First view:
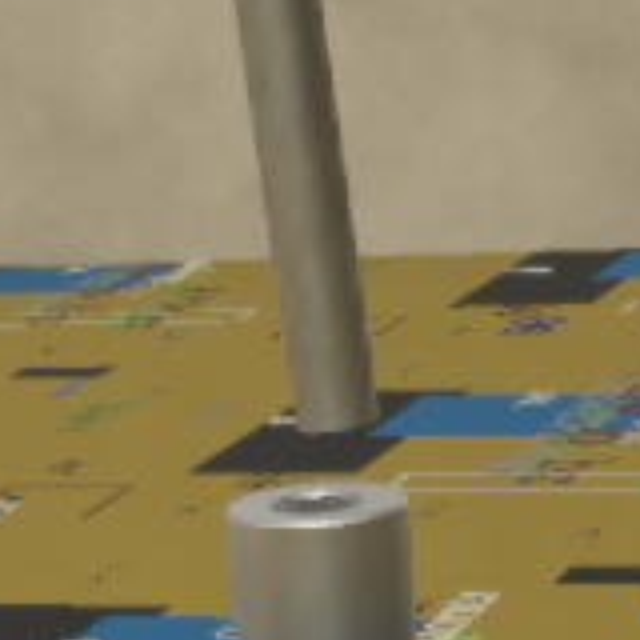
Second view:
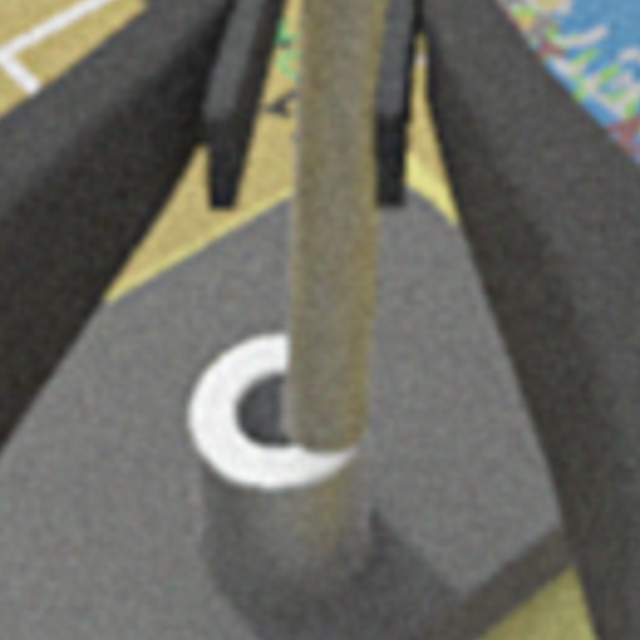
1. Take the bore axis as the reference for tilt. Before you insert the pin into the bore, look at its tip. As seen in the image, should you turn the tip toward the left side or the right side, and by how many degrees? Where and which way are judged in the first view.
The left side, 4.6 degrees
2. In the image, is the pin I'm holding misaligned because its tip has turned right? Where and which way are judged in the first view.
Yes
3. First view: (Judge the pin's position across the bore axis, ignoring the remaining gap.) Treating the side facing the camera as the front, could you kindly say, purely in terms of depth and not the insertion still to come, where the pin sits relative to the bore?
Behind it
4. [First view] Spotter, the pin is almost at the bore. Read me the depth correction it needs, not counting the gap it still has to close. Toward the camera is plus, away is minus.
+6.0 mm
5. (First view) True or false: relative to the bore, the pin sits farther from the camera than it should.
True
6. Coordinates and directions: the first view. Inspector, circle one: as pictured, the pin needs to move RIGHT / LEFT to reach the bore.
Left
